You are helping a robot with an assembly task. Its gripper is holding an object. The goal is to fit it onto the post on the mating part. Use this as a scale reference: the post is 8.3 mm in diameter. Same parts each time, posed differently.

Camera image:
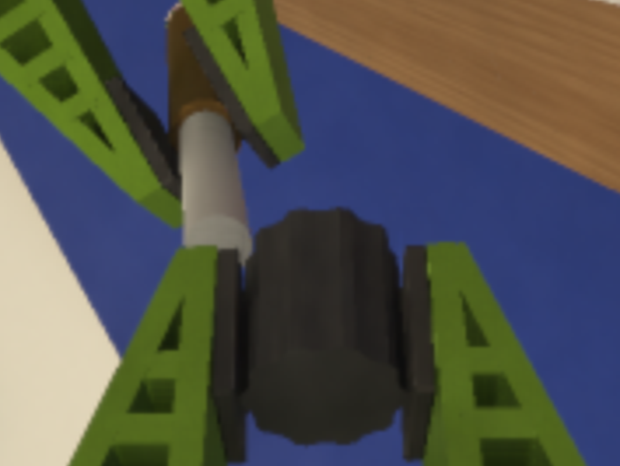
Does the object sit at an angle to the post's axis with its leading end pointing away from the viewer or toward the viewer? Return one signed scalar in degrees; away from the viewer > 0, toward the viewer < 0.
-19
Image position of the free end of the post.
[218, 246]
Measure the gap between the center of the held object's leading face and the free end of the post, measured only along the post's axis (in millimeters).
6.1

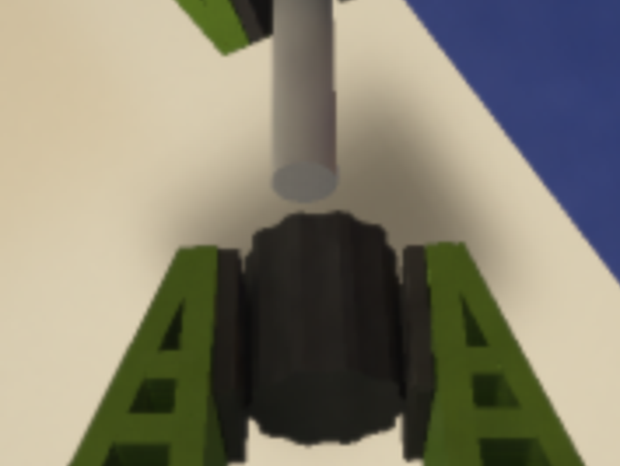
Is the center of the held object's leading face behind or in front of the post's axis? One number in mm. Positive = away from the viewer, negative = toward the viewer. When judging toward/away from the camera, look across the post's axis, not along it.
+0.1
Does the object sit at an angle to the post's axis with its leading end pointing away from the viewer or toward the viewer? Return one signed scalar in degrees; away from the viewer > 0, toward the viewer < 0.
+3
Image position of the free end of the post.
[304, 182]
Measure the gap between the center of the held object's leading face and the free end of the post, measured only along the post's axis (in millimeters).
10.9

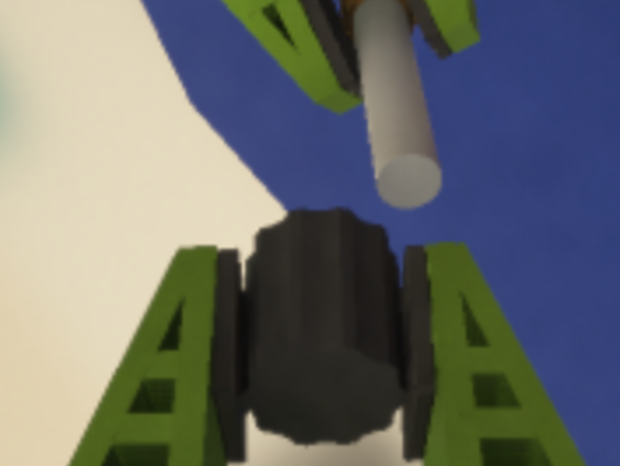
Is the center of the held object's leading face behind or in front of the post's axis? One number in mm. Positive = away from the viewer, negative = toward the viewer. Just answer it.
+1.1
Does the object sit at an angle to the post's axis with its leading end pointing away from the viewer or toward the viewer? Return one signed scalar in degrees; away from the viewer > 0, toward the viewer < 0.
-5
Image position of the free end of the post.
[409, 182]
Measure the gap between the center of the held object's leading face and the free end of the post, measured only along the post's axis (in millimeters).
11.7

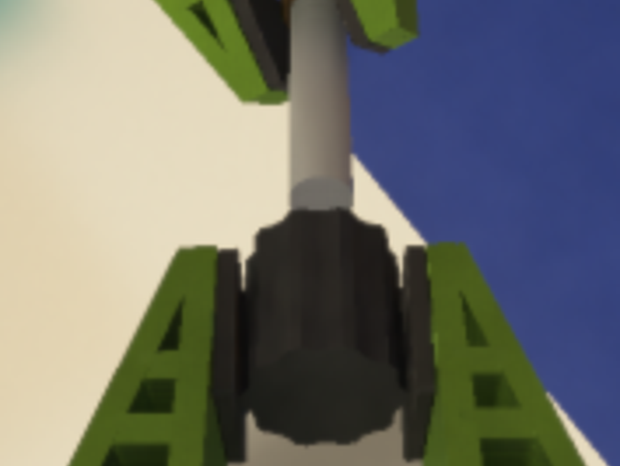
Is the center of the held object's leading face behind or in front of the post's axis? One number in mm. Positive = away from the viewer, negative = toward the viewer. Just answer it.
0.0
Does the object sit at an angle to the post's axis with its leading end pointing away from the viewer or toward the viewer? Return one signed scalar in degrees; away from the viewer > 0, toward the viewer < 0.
0
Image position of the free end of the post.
[321, 201]
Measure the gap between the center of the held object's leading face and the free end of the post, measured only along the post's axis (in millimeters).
10.6
